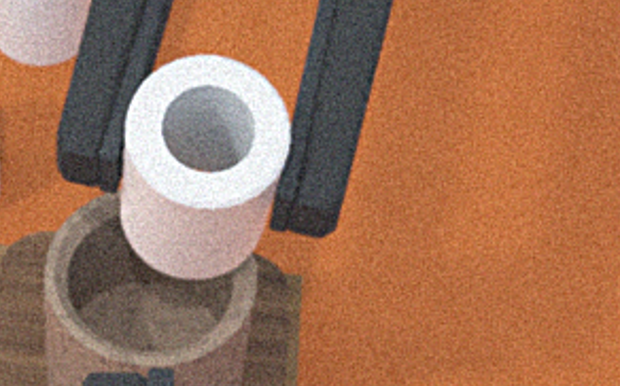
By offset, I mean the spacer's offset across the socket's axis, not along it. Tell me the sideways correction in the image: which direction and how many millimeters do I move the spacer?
Left, 5.1 mm
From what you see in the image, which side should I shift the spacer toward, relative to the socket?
The left
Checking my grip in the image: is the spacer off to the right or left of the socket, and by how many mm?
Right, 5.1 mm
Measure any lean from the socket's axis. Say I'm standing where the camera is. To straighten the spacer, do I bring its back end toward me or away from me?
Away
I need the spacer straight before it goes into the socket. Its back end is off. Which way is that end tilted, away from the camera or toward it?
Toward the camera.
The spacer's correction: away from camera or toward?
Toward the camera.
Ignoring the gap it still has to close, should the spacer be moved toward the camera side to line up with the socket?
Yes
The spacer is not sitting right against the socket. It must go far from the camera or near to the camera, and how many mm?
Near to the camera, by 1.6 mm.
